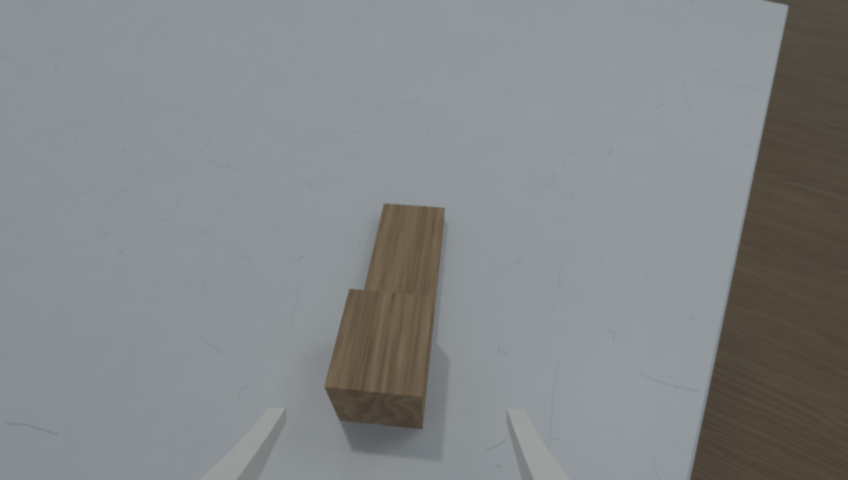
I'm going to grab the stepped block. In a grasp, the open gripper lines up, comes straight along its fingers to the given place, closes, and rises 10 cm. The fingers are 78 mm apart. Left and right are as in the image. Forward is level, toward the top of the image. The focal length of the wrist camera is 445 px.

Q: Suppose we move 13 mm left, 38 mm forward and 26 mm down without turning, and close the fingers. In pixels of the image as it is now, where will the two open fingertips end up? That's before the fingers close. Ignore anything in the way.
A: (289, 348) and (460, 349)

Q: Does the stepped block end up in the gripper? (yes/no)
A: yes
